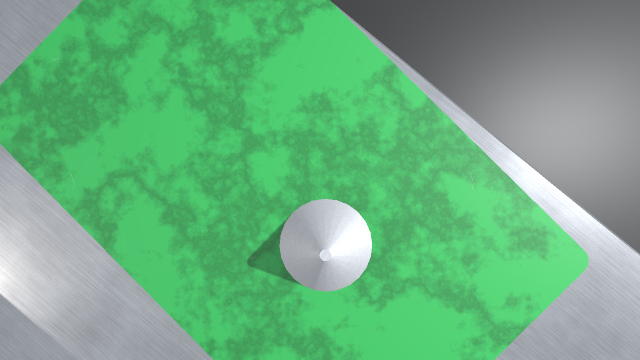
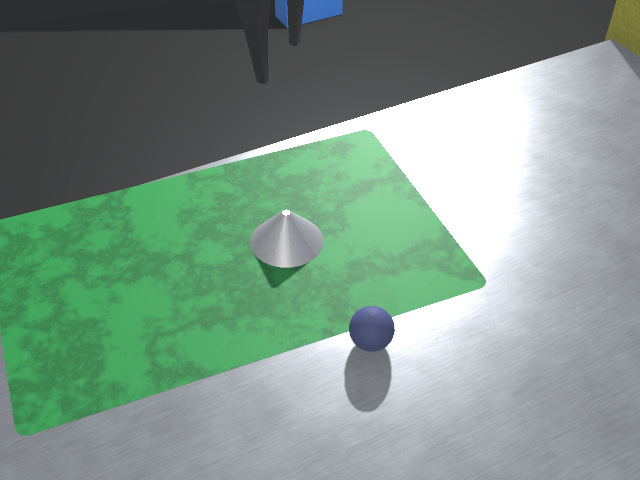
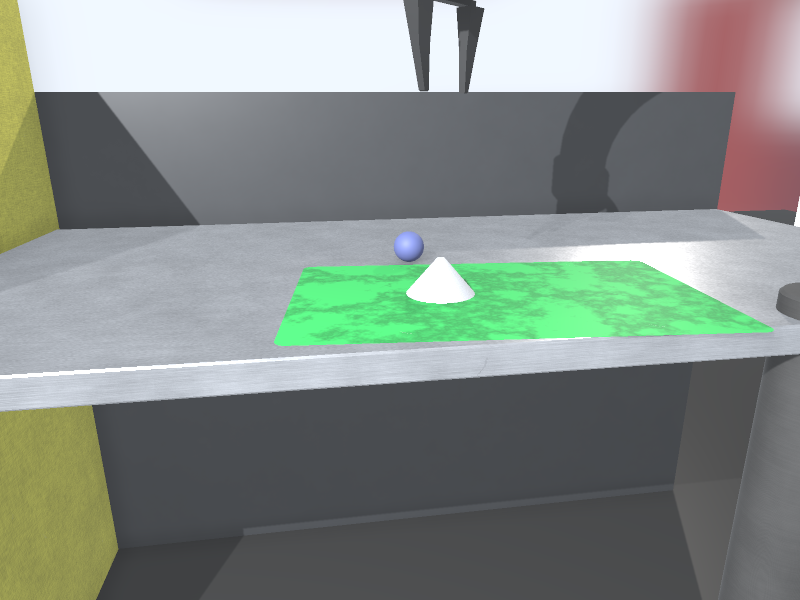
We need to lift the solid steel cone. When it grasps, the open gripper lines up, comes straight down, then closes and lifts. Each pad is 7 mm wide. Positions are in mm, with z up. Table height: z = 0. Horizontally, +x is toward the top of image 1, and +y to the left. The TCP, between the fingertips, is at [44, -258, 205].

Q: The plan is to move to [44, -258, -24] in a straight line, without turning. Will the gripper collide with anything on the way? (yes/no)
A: yes
